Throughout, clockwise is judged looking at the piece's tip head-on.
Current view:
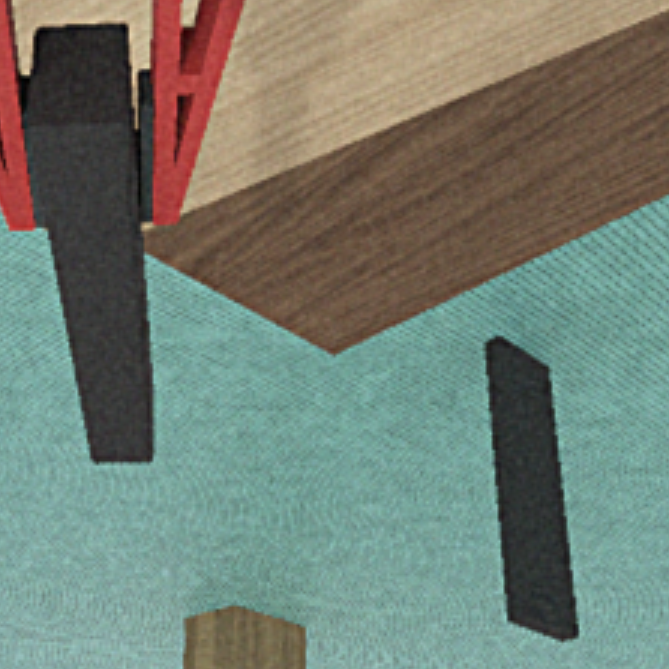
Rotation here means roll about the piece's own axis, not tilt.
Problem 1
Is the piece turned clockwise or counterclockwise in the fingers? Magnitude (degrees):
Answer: counterclockwise, 4.1 degrees
